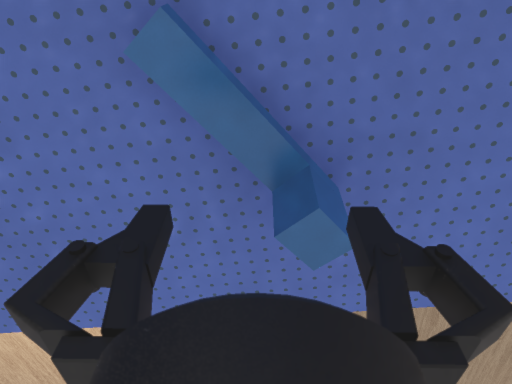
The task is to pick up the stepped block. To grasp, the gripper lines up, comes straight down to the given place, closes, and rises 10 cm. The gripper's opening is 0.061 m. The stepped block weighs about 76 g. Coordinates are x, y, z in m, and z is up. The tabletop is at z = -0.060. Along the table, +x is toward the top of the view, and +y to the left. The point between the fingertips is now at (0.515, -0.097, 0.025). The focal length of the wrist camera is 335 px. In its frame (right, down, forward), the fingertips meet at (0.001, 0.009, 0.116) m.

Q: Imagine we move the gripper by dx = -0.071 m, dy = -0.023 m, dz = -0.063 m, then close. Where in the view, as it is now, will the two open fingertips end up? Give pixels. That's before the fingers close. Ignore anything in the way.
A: (247, 241) and (346, 242)

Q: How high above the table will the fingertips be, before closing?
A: 0.022 m

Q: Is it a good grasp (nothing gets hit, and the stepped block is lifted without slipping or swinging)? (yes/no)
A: no

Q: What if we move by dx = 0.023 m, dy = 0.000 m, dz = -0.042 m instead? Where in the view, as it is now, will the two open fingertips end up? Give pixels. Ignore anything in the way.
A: (186, 108) and (335, 109)

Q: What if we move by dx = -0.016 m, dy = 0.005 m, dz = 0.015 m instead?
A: (153, 281) and (334, 283)

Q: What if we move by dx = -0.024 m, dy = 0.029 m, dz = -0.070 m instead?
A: (154, 170) and (263, 171)
